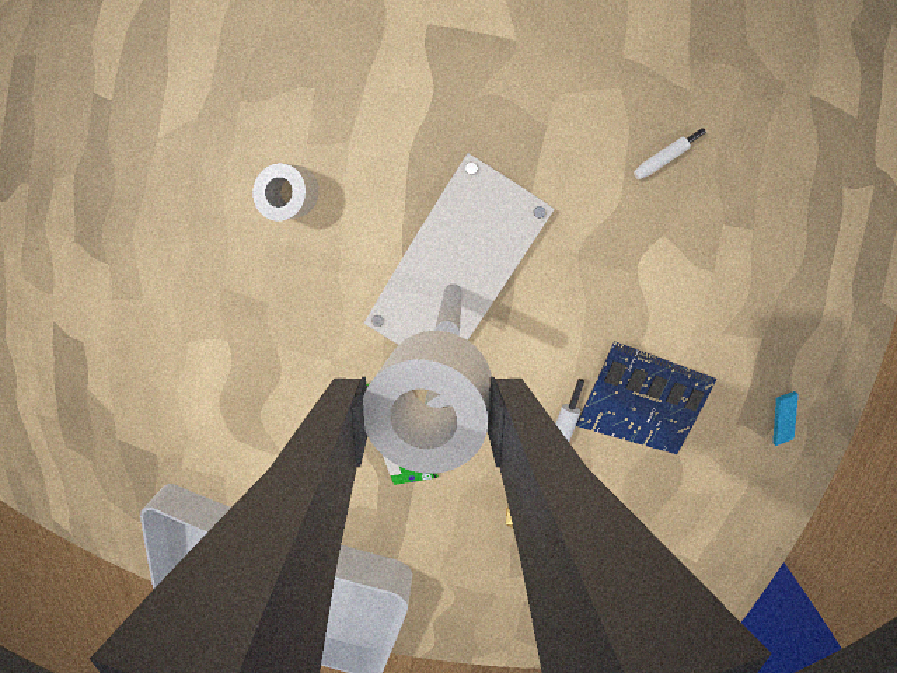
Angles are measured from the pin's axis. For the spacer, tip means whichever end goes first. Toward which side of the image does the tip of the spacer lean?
Right
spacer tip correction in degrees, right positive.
-5
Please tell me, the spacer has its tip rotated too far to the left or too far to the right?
Too far to the right.
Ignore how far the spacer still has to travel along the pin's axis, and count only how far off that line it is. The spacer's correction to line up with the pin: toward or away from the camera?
Away
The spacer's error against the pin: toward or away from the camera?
Toward
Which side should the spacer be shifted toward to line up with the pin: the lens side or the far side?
the far side
